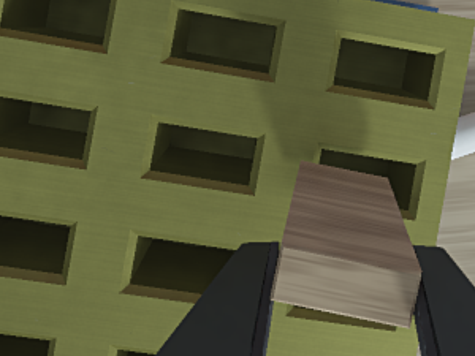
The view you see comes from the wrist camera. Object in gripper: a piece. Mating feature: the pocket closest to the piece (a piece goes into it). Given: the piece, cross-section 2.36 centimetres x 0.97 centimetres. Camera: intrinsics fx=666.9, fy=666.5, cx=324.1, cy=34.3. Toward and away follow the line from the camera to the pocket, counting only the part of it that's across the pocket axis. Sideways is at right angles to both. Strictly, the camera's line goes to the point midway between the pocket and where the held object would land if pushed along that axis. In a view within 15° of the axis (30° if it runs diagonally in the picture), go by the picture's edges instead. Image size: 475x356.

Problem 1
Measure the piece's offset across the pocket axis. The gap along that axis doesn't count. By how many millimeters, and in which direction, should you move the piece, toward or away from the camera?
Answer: 3.9 mm away from the camera
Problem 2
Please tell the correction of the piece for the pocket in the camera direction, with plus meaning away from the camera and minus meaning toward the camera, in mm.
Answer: +3.9 mm
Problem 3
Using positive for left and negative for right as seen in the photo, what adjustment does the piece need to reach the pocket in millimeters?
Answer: -6.8 mm
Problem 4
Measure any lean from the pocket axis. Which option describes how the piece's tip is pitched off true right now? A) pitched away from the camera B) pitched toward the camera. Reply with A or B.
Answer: A
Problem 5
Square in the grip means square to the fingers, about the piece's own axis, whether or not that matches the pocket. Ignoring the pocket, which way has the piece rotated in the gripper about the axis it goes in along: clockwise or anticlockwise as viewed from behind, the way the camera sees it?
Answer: clockwise
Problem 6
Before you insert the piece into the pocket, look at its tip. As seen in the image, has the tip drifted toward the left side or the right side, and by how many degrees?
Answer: The right side, 5 degrees
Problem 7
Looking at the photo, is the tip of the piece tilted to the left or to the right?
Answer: To the right.
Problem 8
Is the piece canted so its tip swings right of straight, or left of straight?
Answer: Right
